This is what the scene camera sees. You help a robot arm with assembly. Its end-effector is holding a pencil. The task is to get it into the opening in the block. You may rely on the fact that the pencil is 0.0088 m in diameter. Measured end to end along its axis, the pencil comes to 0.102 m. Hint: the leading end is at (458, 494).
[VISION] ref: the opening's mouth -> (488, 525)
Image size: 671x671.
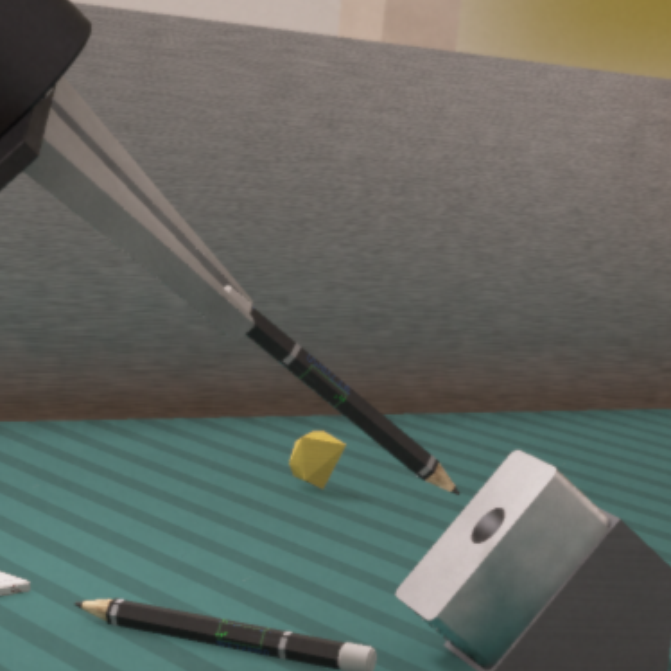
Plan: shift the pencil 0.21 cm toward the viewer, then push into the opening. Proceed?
Not yet. Tilt the pencil's back end 3° toward the top of the picture, pivoting on its leading end. Then make that move, and guide it straight in.

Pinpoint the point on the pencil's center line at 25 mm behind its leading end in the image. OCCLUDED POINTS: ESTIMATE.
(402, 447)

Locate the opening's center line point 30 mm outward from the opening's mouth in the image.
(423, 466)

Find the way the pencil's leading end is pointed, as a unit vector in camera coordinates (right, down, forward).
[0.73, 0.60, 0.33]

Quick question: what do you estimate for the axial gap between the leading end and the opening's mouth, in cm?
1.39

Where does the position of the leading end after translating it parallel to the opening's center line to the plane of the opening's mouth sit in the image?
(488, 520)
